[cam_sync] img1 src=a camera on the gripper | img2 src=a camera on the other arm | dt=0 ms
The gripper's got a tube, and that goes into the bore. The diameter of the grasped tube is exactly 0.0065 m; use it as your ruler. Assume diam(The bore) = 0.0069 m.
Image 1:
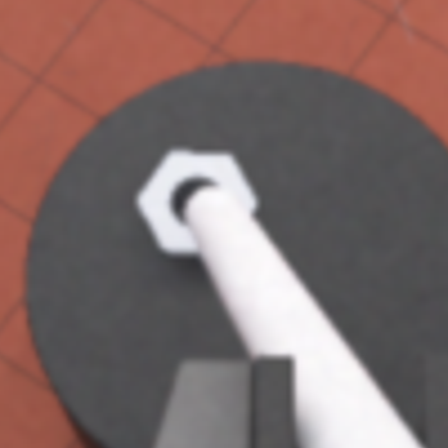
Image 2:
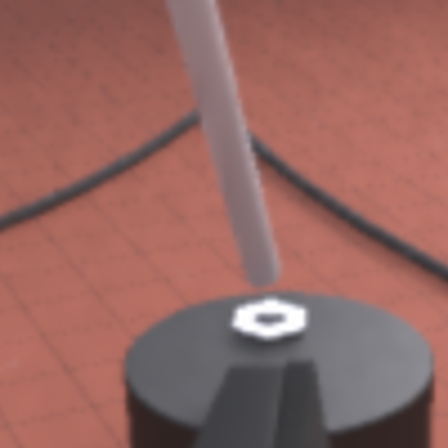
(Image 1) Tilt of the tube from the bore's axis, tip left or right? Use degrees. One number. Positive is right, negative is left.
-4
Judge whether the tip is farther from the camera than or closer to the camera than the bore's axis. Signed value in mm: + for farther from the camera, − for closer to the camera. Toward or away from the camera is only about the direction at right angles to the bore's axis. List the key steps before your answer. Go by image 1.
Image 1: tip at (214, 216), bore at (197, 202)
Image 2: tip at (262, 273), bore at (270, 318)
Let g be the gap along the axis, d the offset away from image 1's camera, and s the offset to the right in image 1
s ≈ 1.7 mm
In image 1 it looks -1.9 mm out along the axis: 0.36 g + 0.93 d - 0.01 s = -1.9
In image 2 it looks 8.1 mm out along the axis: 0.9 g + 0.41 d - 0.17 s = 8.1
Solving: g = 12.4 mm, d = -6.8 mm
Answer: -6.8
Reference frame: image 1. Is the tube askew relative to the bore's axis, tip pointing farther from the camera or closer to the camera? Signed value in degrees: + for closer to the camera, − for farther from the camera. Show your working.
Tip at (214, 216)
50 mm back along its center line: (265, 301)
If it were straight, that would be at (185, 14)
The difference has a component of 265.5 px closer to the camera
At about 10.66 px/mm, that's 265.5 / 10.66 = 24.9 mm
Its upper end leans asin(24.9 / 50) = 30° that way, so its tip points farther from the camera
Answer: -30
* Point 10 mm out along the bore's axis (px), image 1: (192, 171)
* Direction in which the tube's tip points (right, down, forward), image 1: [-0.10, -0.22, 0.97]
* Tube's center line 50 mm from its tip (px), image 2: (211, 77)
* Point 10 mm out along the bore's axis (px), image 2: (269, 270)
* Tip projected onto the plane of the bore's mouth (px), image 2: (264, 335)
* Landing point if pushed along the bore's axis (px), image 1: (219, 252)
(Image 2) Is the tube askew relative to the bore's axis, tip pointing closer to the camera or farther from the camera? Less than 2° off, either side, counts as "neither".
Farther
